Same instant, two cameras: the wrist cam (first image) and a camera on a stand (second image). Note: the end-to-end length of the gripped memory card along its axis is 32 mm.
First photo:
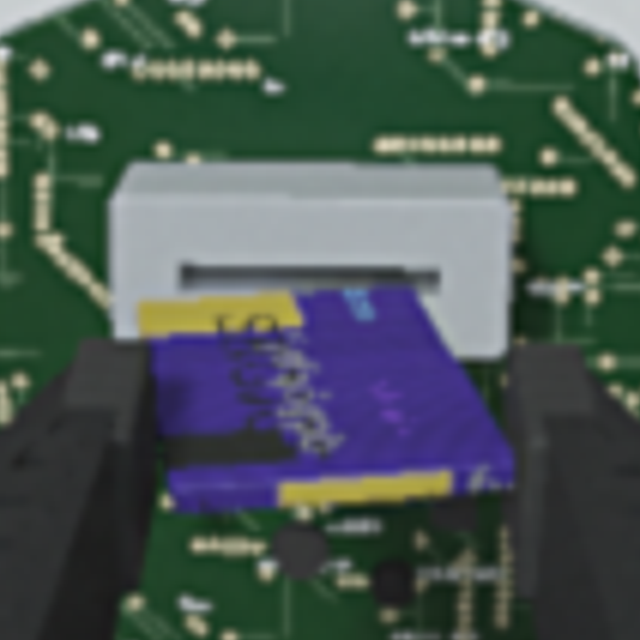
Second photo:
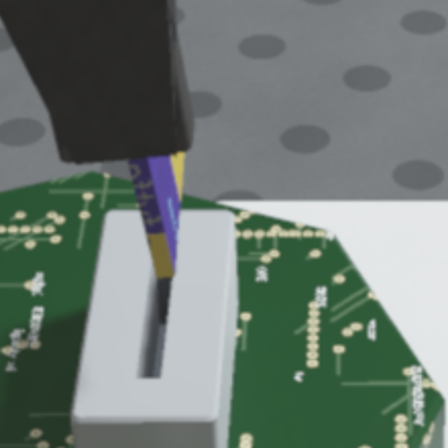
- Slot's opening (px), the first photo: (310, 279)
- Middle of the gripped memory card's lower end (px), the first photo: (275, 303)
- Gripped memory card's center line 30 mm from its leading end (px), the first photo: (342, 476)
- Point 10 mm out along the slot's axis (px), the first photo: (308, 314)
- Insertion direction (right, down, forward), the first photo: [0.01, -0.27, 0.96]
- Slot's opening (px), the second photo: (157, 307)
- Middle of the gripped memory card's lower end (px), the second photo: (172, 196)
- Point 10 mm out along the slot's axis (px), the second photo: (152, 236)
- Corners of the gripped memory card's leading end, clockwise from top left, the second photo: (168, 120), (186, 119), (175, 277), (156, 279)
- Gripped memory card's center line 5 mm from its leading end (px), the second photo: (165, 165)
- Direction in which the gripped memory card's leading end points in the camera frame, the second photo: [0.07, 0.70, 0.71]
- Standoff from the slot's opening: 13.6 mm
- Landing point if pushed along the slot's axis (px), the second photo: (177, 291)
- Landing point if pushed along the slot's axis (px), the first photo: (281, 257)
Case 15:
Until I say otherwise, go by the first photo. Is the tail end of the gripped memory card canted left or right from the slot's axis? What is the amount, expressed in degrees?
Right, 11 degrees
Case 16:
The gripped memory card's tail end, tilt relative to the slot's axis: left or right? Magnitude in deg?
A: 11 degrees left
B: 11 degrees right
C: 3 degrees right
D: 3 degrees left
B
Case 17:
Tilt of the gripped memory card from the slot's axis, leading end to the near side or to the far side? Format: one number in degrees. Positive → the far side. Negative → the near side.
-4
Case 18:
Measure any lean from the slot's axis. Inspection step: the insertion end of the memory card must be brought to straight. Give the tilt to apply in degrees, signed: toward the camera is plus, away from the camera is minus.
-4°
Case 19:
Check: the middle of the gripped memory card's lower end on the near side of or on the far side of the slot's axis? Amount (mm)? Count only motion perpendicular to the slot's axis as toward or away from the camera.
Near side, 1.9 mm
